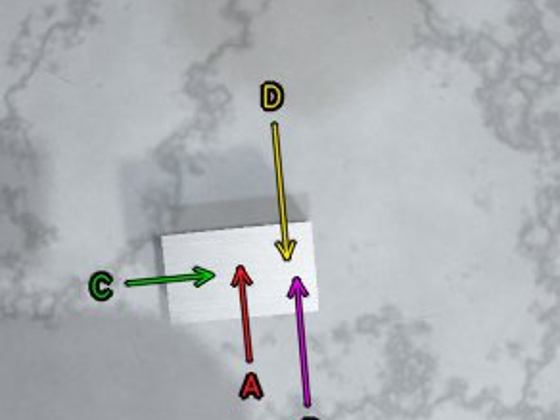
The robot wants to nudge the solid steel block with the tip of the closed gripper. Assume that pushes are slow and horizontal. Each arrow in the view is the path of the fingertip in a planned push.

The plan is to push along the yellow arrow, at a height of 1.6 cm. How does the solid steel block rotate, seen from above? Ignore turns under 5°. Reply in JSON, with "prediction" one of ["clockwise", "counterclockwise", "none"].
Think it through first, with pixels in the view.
The push goes from (274, 124) to (287, 258).
In the view, it goes mostly down.
The center of mass is at (242, 270).
The push's line passes right of the center of mass.
Pushing down, right of the center of mass, turns it clockwise.
Answer: {"prediction": "clockwise"}
